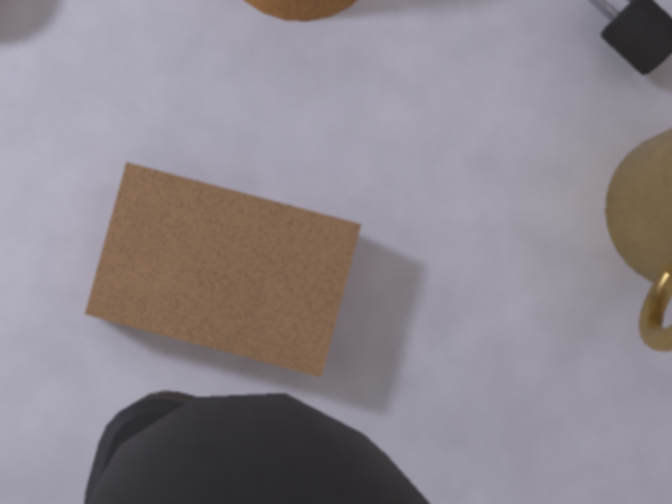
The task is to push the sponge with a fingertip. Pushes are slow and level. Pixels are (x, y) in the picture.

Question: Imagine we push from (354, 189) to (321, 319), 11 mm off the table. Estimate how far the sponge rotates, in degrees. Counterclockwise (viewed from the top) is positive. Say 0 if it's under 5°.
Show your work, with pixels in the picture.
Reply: In the picture, it goes mostly down.
The center of mass is at (223, 271).
The push's line passes right of the center of mass.
Pushing down, right of the center of mass, turns it clockwise.
Answer: -35
